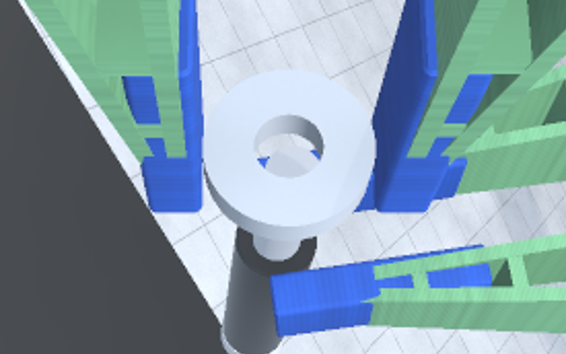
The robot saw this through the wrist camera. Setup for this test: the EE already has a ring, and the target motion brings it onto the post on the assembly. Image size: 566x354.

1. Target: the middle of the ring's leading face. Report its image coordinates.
[286, 163]
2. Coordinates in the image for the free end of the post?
[293, 171]
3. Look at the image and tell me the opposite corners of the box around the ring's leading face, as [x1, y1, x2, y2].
[203, 89, 370, 241]
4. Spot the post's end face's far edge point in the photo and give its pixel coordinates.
[299, 146]
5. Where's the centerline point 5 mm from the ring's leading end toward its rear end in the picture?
[288, 149]
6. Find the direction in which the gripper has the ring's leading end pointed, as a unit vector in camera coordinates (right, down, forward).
[0.03, 0.27, 0.96]
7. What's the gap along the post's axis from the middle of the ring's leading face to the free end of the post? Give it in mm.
2.8 mm
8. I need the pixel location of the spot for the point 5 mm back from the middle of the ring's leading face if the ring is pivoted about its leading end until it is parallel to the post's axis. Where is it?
[290, 149]
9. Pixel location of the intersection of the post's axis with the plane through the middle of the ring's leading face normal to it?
[295, 163]
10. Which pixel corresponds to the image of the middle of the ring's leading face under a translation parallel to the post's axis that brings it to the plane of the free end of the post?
[284, 171]
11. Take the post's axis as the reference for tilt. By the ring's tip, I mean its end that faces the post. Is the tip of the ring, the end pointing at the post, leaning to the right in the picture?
Yes
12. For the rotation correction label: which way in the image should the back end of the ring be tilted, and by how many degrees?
Right, 2.8°
